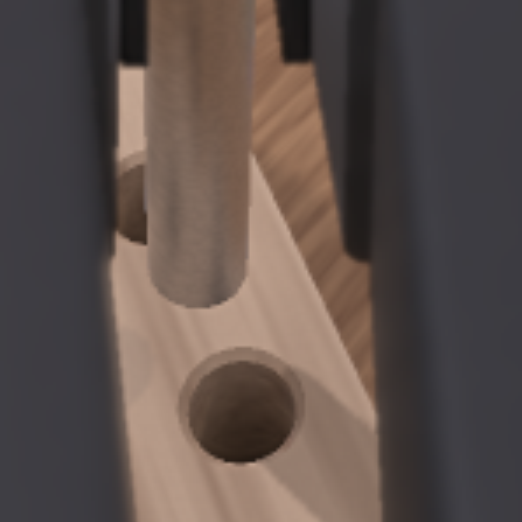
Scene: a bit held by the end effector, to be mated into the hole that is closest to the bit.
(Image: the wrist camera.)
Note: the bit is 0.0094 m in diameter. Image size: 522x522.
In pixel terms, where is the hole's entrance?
(241, 406)
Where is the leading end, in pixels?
(197, 269)
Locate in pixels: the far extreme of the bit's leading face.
(192, 235)
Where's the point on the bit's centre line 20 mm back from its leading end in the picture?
(198, 138)
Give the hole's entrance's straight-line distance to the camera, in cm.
19.4 cm
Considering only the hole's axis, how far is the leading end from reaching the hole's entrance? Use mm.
11.3 mm
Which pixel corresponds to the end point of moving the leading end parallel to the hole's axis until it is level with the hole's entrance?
(207, 334)
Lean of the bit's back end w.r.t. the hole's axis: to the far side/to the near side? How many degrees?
0.0°
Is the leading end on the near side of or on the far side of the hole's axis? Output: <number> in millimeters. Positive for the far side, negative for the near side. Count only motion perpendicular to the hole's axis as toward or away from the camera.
7.9
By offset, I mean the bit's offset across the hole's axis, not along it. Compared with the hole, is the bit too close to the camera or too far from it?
Too far
